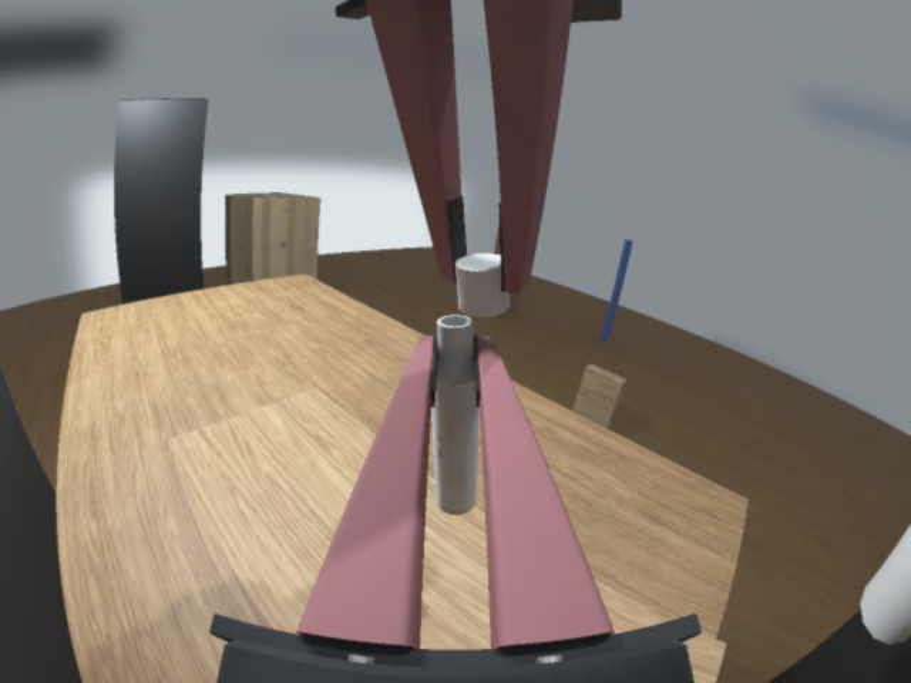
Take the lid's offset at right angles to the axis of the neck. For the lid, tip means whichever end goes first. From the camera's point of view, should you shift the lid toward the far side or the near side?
The near side

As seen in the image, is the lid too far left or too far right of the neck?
Too far right

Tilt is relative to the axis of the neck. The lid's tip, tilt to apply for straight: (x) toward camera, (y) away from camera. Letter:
x

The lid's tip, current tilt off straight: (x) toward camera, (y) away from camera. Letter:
y

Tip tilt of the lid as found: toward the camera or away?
As found, the tip is tilted 8° away from the camera.

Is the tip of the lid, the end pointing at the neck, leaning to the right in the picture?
Yes

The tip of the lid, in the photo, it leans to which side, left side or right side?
right
